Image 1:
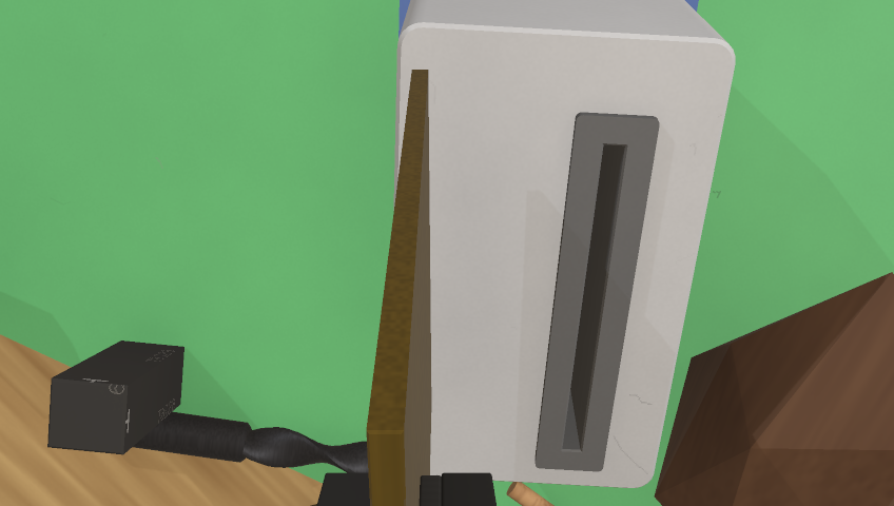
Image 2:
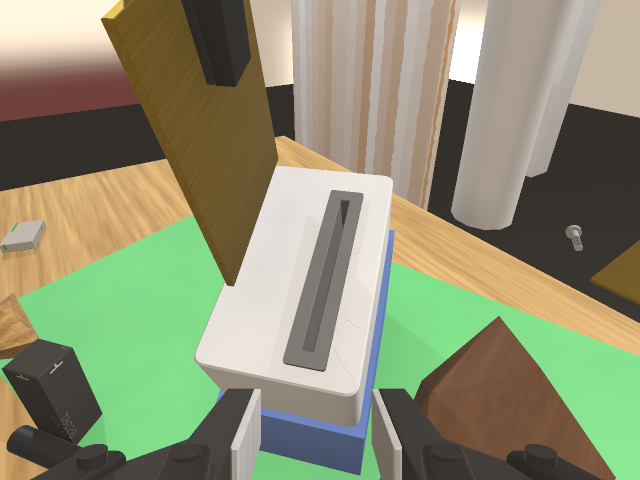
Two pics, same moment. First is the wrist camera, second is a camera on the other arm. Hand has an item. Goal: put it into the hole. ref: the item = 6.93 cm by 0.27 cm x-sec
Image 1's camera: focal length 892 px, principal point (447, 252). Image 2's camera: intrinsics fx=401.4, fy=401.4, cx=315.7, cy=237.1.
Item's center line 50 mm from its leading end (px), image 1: (413, 422)
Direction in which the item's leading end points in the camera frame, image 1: [0.00, -0.46, 0.89]
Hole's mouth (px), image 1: (591, 312)
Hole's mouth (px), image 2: (328, 265)
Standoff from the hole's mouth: 7.4 mm
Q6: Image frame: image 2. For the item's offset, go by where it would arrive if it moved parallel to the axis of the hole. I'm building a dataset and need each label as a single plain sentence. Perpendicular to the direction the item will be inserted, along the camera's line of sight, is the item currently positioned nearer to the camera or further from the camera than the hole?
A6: It is positioned further from the camera.
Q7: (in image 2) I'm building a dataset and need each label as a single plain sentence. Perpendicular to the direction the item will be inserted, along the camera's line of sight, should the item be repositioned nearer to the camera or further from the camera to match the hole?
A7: It should be repositioned nearer to the camera.
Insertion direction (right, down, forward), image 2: [0.09, 0.60, 0.79]
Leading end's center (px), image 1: (422, 253)
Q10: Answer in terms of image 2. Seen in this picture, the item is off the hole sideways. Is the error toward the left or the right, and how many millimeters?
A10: Toward the left, 24.0 mm
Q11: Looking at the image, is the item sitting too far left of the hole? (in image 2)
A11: Yes
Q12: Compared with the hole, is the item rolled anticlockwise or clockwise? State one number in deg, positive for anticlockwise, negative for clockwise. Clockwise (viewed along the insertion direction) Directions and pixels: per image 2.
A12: 3
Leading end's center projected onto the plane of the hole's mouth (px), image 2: (259, 226)
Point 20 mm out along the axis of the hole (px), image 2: (324, 235)
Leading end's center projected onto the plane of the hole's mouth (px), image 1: (424, 235)
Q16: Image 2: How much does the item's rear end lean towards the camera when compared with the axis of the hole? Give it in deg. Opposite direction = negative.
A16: 1
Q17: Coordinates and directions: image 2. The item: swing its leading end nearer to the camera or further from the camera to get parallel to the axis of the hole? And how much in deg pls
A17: Nearer, 1°
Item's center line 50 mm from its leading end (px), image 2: (227, 113)
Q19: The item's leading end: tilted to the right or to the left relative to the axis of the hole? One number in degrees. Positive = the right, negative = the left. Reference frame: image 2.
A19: -1
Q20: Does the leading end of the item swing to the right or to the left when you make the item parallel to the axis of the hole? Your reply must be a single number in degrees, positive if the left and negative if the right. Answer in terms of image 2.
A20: -1
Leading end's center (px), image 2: (255, 214)
